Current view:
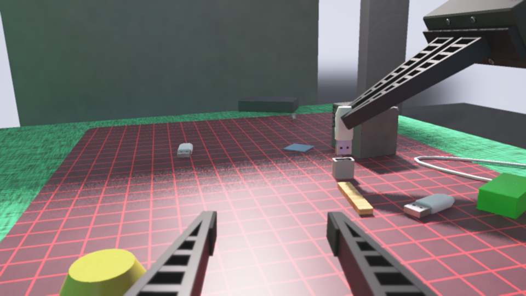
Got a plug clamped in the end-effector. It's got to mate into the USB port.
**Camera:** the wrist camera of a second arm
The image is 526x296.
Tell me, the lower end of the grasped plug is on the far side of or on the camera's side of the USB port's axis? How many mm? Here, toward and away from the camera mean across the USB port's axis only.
Hard to tell from this view: probably between 10.0 mm to the camera's side and 3.0 mm to the far side. A closer look or another angle would help.

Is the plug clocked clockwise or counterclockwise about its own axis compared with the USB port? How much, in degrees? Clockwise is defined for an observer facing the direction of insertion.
Unclear from this view: probably between 4° clockwise and 27° counterclockwise. I'd look again from closer, or from another side.

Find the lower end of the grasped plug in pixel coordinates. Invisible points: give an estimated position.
(343, 153)

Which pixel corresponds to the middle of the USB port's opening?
(343, 159)

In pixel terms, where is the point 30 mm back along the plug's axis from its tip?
(344, 117)

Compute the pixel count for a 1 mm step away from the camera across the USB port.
0.3

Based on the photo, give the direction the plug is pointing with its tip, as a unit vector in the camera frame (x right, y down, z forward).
[0.02, 0.97, 0.26]

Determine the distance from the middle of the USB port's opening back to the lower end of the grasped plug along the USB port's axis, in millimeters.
4.6 mm

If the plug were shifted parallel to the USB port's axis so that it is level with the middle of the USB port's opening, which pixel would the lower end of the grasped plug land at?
(343, 159)

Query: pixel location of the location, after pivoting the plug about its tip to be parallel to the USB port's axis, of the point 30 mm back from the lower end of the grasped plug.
(344, 117)
